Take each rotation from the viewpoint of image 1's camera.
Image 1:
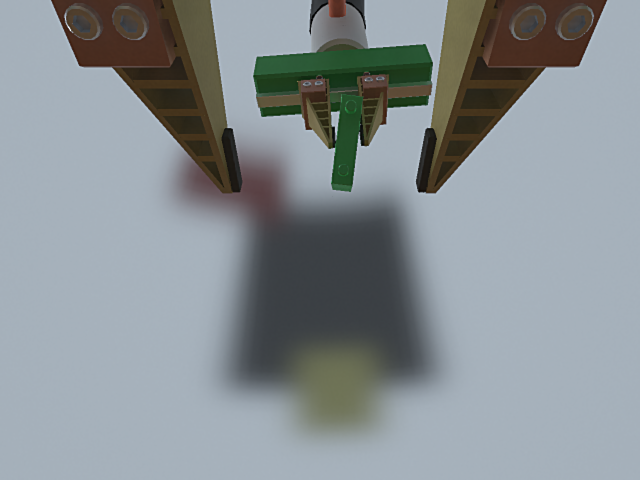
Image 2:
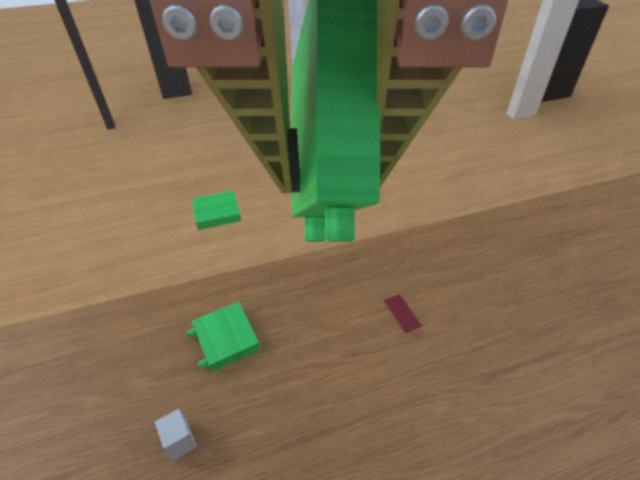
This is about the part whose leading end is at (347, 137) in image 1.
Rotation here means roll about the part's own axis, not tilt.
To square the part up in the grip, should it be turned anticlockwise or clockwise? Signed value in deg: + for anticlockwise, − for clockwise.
10
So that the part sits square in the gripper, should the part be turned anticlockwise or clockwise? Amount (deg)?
Anticlockwise, 10°
